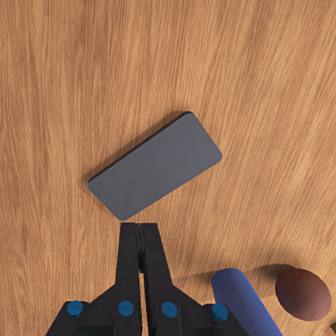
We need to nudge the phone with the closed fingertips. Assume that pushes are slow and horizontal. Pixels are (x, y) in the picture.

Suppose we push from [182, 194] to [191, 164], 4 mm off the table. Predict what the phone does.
It slides, and turns counterclockwise by about 15° (seen from above).
